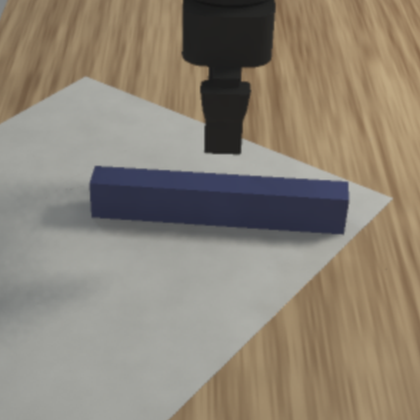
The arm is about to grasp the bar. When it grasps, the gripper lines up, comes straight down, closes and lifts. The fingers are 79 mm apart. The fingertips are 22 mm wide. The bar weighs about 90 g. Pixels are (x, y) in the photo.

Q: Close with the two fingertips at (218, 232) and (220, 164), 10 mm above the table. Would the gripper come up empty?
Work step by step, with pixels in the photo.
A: Way in: clear.
The fingers overlap it by 18 mm from their tips.
Width at the pads: 21 mm
Once gripped, the pads press on it head-on.
Weight: about 90 g
Center of mass: (218, 199), 1 mm horizontally from the middle of where it's gripped
The pads can hold that.
Answer: No
